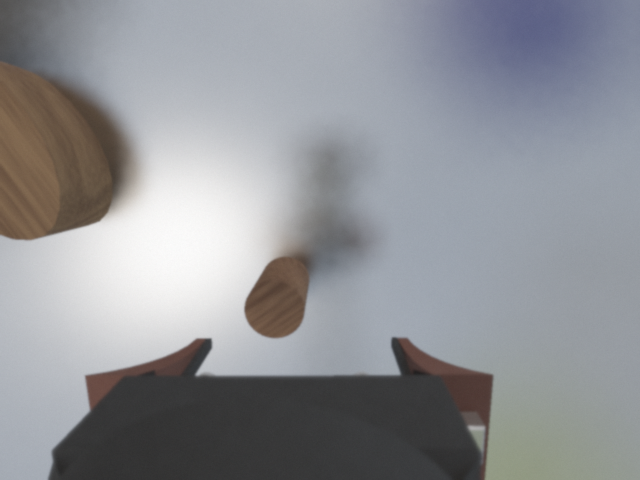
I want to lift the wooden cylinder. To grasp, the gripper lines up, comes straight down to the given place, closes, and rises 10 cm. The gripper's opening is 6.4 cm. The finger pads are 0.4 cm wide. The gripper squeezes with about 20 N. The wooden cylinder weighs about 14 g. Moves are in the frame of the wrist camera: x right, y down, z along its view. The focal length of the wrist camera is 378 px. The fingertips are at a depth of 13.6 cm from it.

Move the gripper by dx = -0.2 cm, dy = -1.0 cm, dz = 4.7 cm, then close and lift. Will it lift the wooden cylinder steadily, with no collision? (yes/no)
yes
